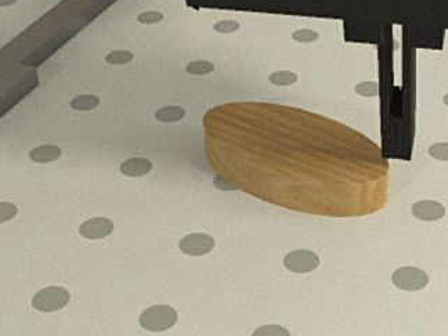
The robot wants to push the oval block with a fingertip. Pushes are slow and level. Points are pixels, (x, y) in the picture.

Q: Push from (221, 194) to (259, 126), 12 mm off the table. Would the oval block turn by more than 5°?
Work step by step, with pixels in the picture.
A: In the picture, it goes mostly up.
The center of mass is at (293, 156). Projected to the push's height, it's at (293, 150).
The push's line passes left of the center of mass.
Pushing up, left of the center of mass, turns it clockwise.
Answer: Yes.
